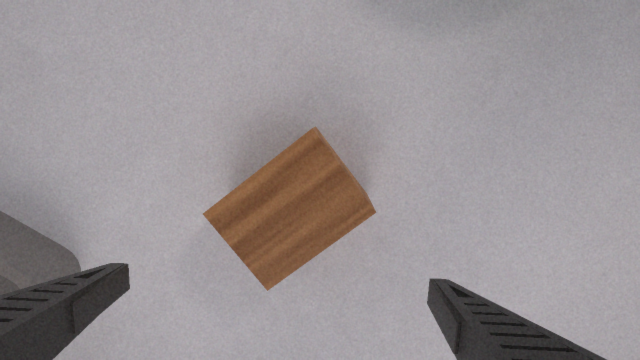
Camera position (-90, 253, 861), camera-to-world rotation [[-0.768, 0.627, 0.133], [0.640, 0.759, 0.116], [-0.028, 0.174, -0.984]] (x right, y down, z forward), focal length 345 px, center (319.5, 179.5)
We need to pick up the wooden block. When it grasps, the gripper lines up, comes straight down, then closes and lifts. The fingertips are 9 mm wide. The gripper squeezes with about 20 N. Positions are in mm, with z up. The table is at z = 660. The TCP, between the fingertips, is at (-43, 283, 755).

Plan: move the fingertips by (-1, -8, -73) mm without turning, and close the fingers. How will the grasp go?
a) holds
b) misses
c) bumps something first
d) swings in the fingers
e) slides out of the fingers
a

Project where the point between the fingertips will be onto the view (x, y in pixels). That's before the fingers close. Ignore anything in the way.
(290, 207)

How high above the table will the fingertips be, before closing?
21 mm
